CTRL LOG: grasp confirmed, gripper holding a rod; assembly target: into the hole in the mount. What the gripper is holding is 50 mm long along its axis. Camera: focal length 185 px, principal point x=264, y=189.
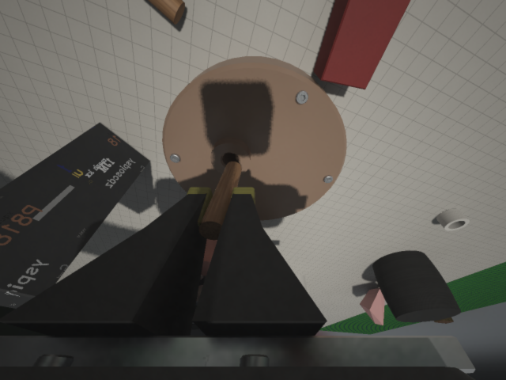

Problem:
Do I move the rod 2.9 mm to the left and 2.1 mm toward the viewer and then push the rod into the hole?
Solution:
No. Swing the rod's back end 4° to the right and 10° away from the viewer, pivoting on its tip. Then make that move, and guide it straight in.
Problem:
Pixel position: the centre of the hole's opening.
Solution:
x=230, y=160
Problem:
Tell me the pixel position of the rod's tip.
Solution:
x=233, y=168
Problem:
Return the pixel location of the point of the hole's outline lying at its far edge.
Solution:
x=229, y=167
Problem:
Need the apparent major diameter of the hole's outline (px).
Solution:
17
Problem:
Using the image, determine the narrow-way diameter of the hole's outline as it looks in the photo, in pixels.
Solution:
13
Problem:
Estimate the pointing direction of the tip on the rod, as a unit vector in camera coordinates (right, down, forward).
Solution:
[0.02, -0.54, 0.84]
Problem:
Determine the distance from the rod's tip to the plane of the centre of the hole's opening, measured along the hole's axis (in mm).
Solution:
3.9
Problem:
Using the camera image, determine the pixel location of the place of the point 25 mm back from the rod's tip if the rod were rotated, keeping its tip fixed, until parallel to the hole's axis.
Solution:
x=227, y=199
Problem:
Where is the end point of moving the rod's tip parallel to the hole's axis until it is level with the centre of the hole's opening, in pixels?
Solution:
x=234, y=164
